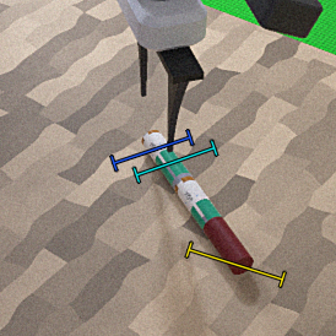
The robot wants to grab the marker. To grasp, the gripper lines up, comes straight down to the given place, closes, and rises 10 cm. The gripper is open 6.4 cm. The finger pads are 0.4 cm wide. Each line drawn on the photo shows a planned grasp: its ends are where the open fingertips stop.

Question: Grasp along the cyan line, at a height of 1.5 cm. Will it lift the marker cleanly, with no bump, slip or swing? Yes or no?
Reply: No
